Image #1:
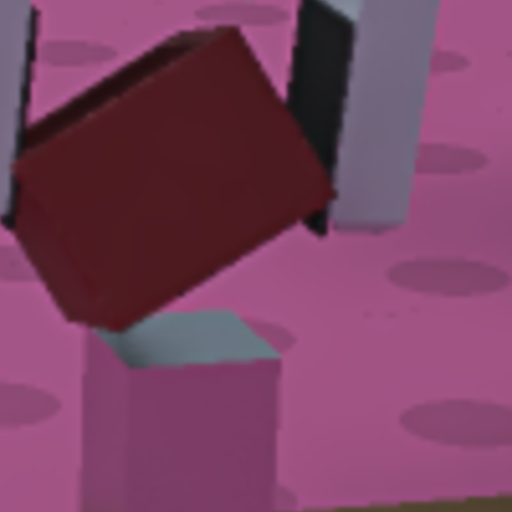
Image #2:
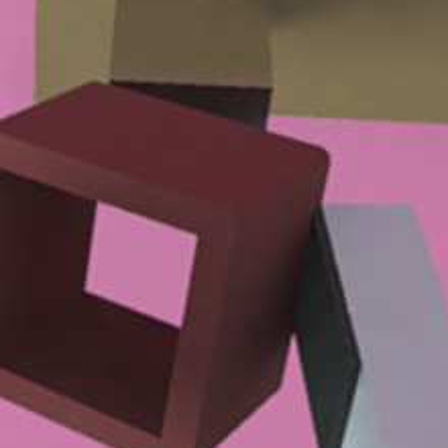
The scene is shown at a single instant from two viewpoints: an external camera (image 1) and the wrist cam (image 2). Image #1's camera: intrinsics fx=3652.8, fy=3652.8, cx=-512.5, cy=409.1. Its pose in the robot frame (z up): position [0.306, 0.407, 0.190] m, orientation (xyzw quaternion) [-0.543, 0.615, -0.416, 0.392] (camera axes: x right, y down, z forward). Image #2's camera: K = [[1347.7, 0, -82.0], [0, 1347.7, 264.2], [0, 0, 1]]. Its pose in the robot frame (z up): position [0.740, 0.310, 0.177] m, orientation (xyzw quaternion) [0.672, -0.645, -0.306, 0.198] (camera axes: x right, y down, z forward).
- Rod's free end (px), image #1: (181, 338)
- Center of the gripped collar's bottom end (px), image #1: (199, 261)
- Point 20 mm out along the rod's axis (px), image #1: (188, 152)
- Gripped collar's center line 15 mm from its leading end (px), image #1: (123, 136)
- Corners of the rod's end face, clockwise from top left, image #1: (84, 319), (231, 308), (281, 357), (129, 368)
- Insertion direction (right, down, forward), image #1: [0.03, 0.94, 0.35]
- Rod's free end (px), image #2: (183, 148)
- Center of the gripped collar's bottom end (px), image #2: (183, 235)
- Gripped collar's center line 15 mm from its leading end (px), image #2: (106, 284)
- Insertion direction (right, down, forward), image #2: [0.16, -0.66, 0.73]
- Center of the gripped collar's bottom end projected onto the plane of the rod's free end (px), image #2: (184, 176)
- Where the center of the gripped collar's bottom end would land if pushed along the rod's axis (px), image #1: (195, 349)

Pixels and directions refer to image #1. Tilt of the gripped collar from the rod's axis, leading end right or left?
Right

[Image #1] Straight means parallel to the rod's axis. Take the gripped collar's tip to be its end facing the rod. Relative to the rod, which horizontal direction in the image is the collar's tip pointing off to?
Right

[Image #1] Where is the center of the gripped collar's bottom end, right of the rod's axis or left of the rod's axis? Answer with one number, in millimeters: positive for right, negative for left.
2

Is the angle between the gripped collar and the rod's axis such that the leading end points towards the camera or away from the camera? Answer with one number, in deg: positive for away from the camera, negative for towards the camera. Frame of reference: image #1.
-7.4

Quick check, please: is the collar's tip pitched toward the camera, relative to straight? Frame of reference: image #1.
Yes

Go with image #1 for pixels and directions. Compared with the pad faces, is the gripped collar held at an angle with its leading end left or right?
Right

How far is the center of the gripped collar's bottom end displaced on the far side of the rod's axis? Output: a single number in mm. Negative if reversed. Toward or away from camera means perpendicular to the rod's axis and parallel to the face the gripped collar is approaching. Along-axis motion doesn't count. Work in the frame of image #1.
-3

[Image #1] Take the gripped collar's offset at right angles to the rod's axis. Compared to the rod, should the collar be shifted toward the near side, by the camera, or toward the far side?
Toward the far side, 3 mm.

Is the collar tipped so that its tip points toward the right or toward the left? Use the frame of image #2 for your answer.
Its tip points toward the right.

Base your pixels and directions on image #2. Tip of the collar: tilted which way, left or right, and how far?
27.0° to the right
